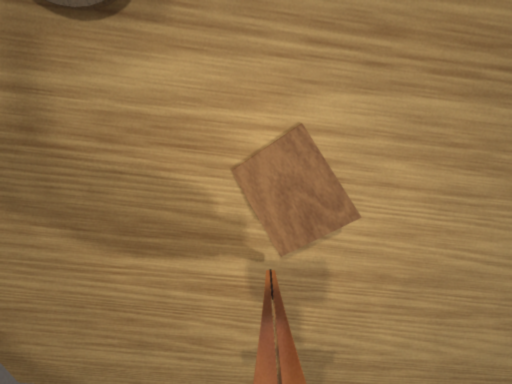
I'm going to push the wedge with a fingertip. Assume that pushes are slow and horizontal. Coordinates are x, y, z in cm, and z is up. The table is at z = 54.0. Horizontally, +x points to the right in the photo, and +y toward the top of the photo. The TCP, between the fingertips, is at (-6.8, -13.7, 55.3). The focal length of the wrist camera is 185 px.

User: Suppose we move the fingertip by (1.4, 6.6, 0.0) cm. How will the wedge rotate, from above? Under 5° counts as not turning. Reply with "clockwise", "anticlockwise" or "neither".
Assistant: clockwise
